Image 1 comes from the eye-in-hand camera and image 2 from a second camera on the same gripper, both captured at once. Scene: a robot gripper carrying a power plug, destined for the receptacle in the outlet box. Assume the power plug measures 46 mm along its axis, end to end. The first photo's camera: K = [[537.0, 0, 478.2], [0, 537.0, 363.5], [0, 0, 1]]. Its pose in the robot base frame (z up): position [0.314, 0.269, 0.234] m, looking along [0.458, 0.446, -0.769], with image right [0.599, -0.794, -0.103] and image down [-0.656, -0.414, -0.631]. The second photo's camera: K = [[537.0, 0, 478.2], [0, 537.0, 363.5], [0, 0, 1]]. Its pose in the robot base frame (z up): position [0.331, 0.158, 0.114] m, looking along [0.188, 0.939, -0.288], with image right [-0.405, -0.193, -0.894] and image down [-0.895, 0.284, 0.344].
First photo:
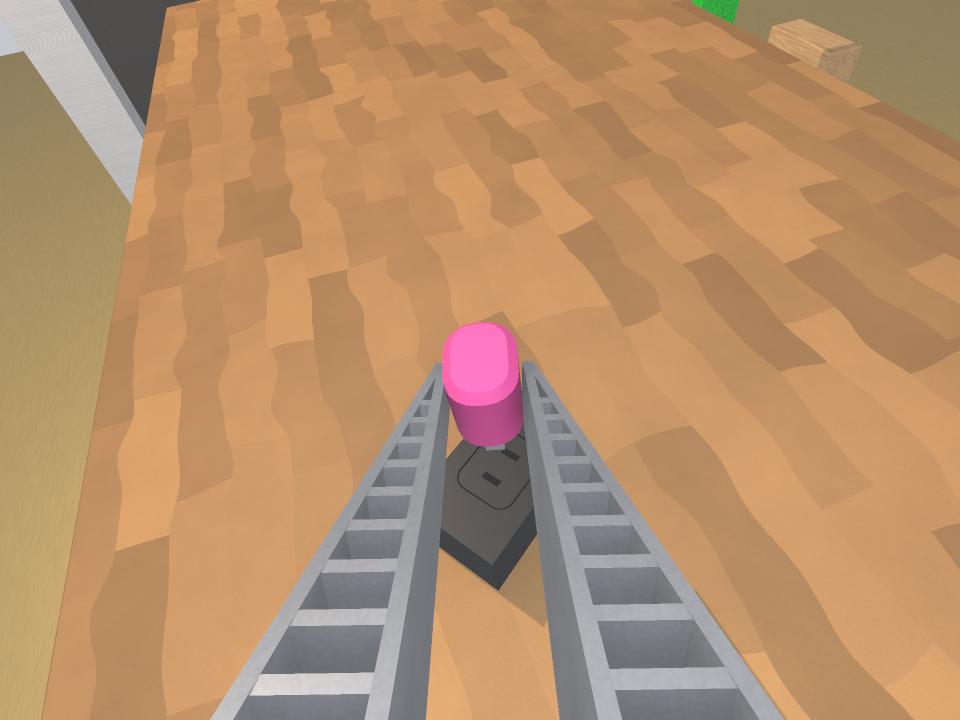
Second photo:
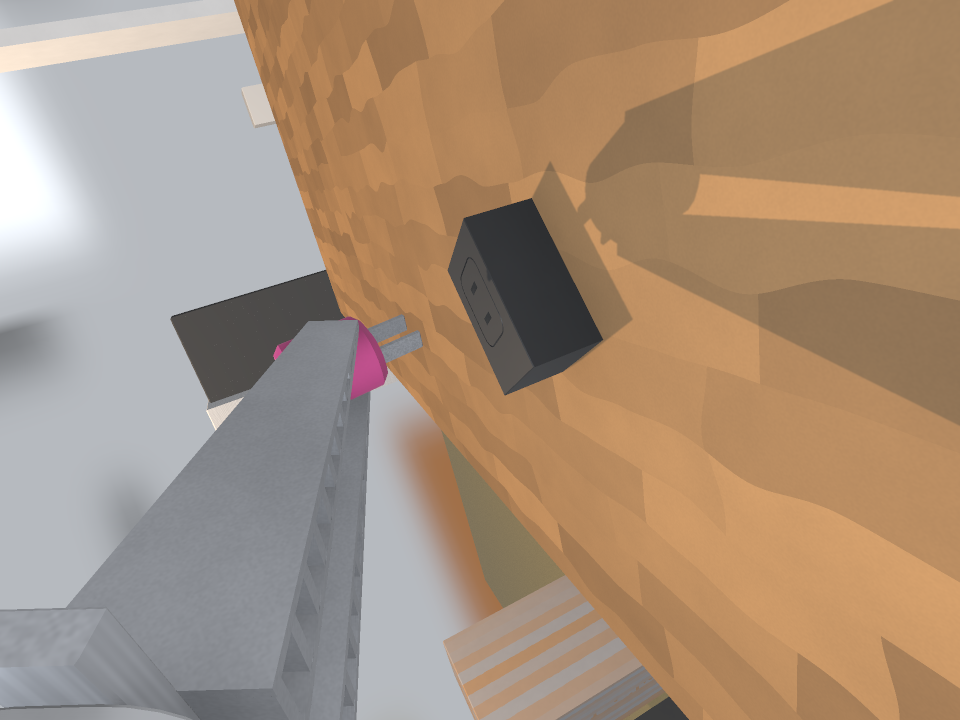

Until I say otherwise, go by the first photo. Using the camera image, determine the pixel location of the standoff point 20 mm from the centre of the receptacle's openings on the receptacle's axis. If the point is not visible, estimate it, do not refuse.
(497,439)

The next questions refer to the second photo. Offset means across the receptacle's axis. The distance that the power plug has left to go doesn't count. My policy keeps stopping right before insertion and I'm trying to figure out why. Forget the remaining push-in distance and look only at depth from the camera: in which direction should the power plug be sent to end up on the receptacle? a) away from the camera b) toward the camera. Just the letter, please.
a

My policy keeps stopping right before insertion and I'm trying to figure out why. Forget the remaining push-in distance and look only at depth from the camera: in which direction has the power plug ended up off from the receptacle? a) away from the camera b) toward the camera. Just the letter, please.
b

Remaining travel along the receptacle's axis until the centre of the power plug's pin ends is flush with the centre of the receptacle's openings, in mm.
27.6 mm

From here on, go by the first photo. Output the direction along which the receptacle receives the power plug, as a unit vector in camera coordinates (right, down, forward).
[0.10, 0.63, 0.77]

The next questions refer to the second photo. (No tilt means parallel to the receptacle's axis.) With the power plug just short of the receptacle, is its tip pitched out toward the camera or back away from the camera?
Back away from the camera

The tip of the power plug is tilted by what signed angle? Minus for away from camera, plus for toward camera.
-3.8°

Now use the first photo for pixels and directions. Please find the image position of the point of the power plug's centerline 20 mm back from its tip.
(488,402)

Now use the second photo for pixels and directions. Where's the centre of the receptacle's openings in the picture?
(480,303)

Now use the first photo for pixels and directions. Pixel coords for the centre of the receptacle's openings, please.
(500,466)

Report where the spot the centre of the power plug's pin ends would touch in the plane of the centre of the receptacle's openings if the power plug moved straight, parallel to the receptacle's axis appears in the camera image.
(500,469)

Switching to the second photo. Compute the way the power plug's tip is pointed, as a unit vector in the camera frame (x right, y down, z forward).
[0.85, -0.41, 0.34]

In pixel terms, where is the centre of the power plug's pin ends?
(412,329)

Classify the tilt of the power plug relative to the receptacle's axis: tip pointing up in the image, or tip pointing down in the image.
up

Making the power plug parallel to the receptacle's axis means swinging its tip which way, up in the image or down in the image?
down

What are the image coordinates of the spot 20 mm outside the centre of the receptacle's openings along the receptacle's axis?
(431,320)

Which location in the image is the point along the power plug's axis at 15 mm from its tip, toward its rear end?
(374,346)

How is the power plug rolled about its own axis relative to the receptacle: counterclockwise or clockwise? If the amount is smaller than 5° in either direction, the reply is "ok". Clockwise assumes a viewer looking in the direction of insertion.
counterclockwise

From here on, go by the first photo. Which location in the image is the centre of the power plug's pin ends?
(494,431)

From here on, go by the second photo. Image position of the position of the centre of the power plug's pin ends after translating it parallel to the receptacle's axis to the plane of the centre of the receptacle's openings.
(482,305)

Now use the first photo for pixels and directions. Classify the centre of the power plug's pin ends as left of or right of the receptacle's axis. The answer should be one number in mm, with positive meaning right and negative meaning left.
-0.3

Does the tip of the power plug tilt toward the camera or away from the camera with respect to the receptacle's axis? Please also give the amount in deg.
away, 5.3°

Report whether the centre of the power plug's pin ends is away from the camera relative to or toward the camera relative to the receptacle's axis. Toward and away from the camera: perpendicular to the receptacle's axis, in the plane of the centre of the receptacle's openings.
toward

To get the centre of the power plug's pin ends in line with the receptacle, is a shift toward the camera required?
no
